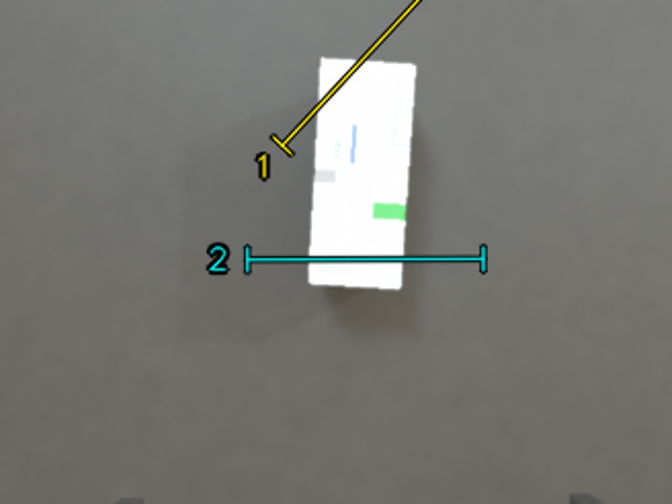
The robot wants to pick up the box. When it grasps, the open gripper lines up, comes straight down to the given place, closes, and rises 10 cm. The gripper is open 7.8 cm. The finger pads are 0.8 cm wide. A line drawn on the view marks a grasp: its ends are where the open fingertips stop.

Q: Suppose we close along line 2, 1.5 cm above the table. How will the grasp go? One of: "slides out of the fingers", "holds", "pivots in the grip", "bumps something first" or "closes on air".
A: holds
